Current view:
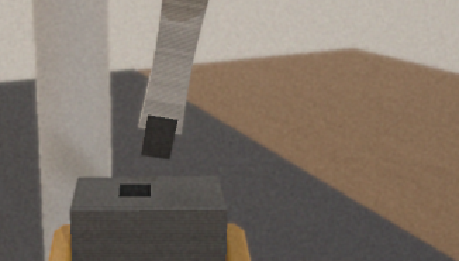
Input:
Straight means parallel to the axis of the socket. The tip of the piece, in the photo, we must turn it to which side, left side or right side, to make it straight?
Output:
right

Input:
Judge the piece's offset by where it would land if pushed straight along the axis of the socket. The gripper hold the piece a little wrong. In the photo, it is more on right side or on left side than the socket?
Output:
Right side

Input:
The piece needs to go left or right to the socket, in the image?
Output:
Left

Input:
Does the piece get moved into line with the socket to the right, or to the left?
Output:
left

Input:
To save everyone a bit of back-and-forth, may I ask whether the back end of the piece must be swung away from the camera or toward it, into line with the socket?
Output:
Away
